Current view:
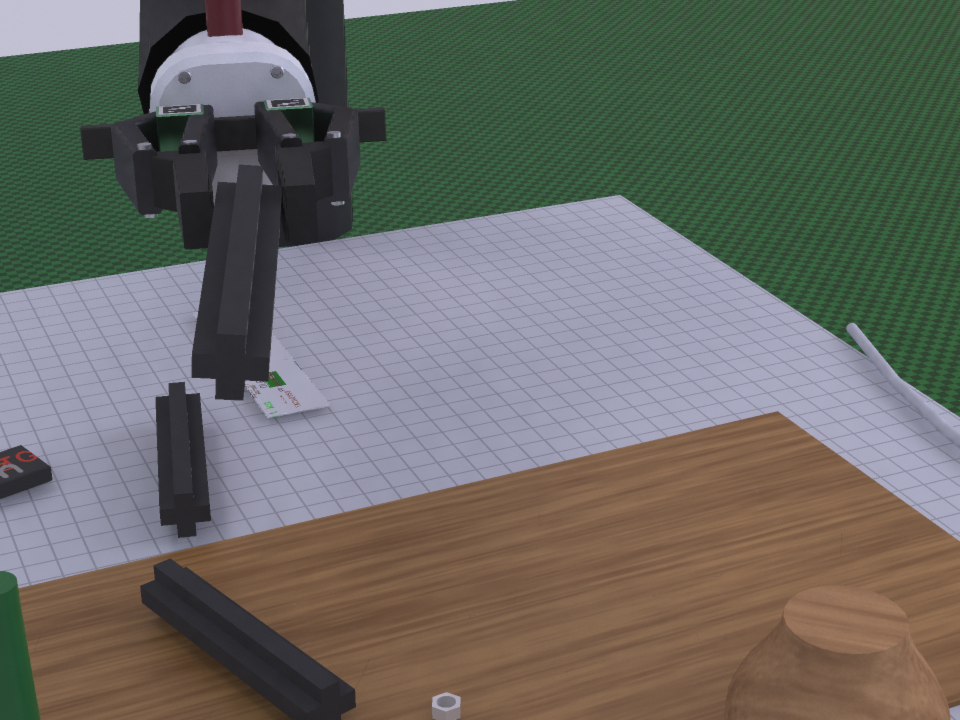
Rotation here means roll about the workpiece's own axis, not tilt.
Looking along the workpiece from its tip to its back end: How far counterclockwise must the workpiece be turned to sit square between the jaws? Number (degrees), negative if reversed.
5
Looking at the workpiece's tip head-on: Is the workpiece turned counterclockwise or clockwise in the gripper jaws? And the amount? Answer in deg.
clockwise, 5°
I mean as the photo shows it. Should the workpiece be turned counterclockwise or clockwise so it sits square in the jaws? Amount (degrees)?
counterclockwise, 5°
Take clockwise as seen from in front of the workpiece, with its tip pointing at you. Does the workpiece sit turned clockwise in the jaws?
yes
